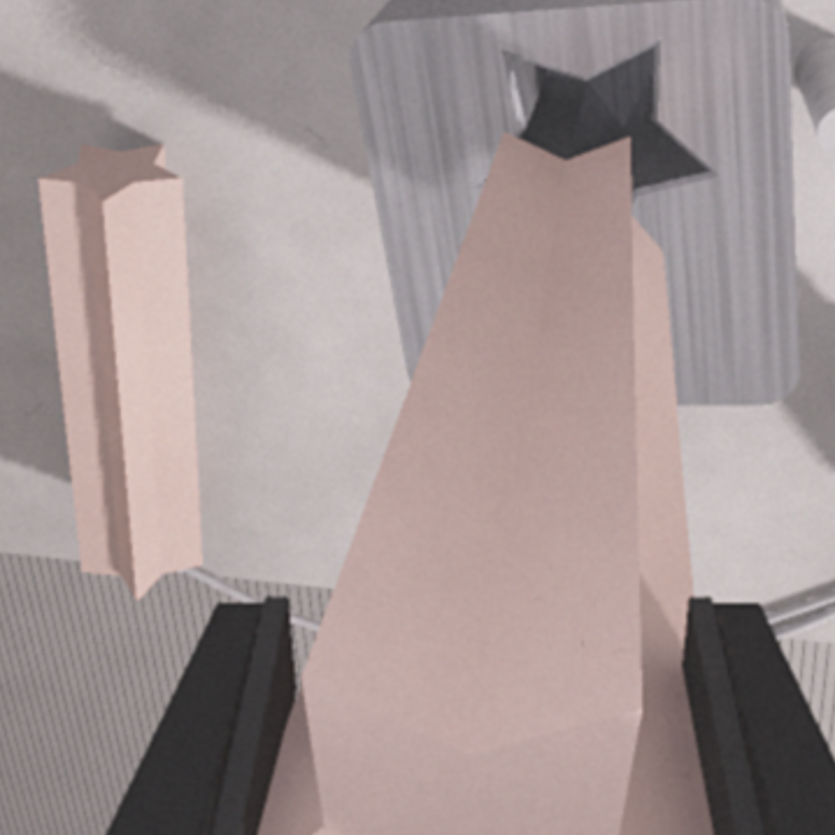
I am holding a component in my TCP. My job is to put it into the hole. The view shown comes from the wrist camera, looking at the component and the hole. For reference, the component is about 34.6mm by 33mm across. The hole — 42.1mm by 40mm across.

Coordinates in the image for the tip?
[563, 216]
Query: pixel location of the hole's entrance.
[590, 145]
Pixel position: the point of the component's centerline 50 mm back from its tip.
[545, 343]
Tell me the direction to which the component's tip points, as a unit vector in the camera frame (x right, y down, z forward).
[0.11, -0.27, 0.96]
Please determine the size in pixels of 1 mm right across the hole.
5.5
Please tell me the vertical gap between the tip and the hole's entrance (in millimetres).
15 mm
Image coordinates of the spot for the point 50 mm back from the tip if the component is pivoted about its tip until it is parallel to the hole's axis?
[521, 387]
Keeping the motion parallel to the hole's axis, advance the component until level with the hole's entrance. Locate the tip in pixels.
[573, 177]
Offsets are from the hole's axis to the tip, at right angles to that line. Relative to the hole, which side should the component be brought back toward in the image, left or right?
Right
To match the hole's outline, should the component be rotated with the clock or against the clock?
against
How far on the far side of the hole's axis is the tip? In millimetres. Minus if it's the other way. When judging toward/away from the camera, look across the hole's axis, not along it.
7
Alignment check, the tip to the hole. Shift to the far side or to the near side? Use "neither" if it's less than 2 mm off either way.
Near side
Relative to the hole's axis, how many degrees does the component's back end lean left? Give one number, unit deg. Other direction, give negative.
-2.0
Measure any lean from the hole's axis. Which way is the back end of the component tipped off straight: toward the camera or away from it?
The back end is tipped toward the camera.
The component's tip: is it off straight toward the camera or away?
Away, by 8.6°.
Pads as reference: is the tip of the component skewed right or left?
Right
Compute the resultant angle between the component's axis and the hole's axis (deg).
8.8°
